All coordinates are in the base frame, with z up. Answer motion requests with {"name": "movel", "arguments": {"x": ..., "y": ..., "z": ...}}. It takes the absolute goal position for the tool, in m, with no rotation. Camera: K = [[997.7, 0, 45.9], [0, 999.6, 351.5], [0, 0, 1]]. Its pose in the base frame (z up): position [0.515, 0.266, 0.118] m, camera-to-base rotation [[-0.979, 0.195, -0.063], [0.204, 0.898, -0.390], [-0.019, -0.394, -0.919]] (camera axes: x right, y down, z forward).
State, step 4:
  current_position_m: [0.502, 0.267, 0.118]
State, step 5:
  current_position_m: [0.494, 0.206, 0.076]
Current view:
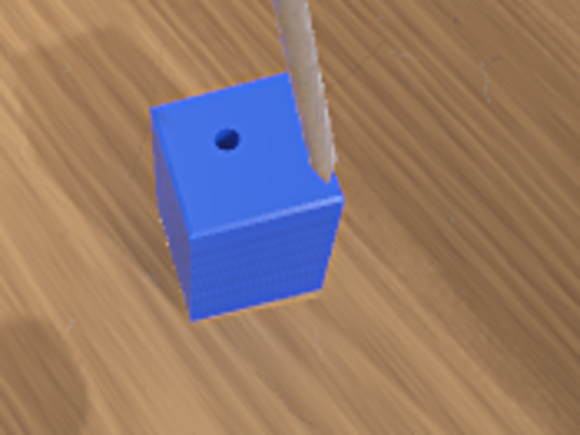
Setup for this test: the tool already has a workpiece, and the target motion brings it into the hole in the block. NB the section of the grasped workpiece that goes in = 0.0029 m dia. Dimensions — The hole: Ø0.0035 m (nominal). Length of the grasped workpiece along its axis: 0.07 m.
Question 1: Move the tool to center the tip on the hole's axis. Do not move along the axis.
{"name": "movel", "arguments": {"x": 0.500, "y": 0.187, "z": 0.075}}
